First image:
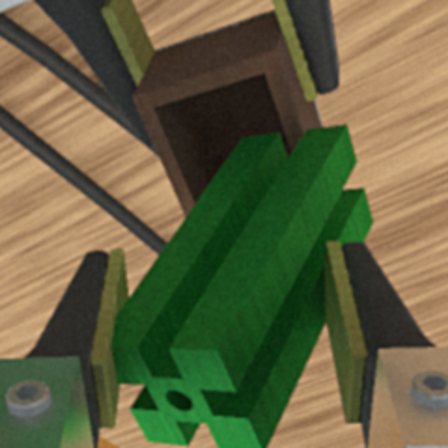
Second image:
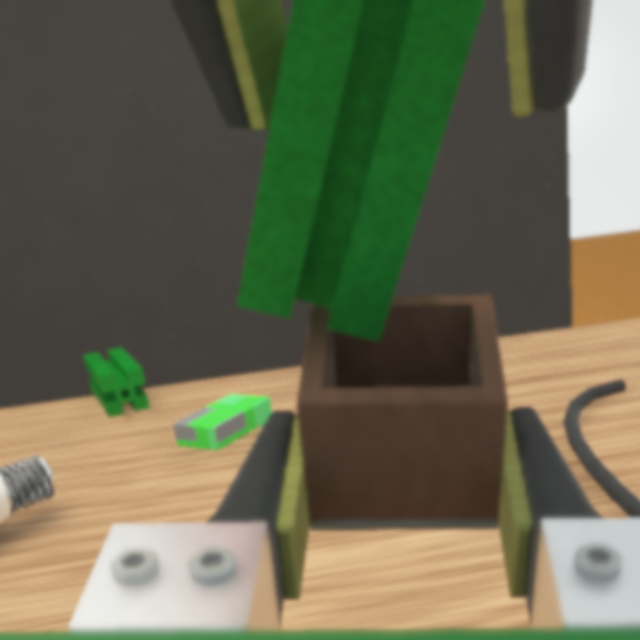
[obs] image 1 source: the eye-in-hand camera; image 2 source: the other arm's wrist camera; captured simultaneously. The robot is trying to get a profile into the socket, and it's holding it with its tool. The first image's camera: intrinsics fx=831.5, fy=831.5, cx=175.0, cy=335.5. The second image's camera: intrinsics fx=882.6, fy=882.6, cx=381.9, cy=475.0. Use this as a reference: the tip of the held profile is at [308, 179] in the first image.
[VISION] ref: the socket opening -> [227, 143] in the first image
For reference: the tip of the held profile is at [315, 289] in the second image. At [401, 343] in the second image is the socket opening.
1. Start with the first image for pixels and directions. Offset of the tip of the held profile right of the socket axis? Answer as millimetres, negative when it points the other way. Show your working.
Leading end at [308, 179], socket at [227, 143]
Gap along the axis ≈ 3.4 mm
Pushed straight in, it lands at [309, 170]
Its miss has a component of 85.1 px right
Scale that way ≈ 5.46 px/mm
Offset = 85.1 / 5.46 = 15.6 mm
Answer: 15.6
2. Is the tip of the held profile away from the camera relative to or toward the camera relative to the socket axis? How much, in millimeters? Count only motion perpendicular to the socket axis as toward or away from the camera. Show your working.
The first image: leading end at [308, 179], socket at [227, 143]
The second image: leading end at [315, 289], socket at [401, 343]
Let g be the gap along the axis, d the offset away from the first image's camera, and s the offset to the right in the first image
s ≈ 15.6 mm
In the first image it looks 2.5 mm out along the axis: 0.46 g + 0.88 d - 0.1 s = 2.5
In the second image it looks 8.0 mm out along the axis: 0.84 g + 0.48 d + 0.25 s = 8.0
Solving: g = 3.2 mm, d = 2.9 mm
Answer: away, 2.9 mm
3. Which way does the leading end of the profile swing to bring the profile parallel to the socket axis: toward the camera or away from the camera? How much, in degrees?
away, 8 degrees
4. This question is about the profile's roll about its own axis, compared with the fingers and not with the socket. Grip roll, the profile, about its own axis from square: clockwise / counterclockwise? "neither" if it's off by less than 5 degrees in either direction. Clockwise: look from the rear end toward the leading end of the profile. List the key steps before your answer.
Across its leading end, its midline runs from [259, 184] to [361, 174]
Square in the fingers, that would run from [256, 168] to [362, 191]
So it's rolled about 19° counterclockwise
Answer: counterclockwise
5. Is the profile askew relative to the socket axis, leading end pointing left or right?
right
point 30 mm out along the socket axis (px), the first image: [203, 231]
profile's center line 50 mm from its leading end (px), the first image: [196, 371]
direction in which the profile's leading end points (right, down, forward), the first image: [0.42, -0.67, 0.61]
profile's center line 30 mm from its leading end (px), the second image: [366, 80]
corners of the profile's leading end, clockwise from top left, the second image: [257, 241], [383, 274], [379, 341], [236, 306]
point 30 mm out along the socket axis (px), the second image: [399, 125]
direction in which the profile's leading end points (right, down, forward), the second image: [-0.26, 0.73, 0.63]
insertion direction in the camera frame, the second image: [0.02, 0.75, 0.66]
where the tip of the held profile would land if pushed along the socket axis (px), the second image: [316, 309]
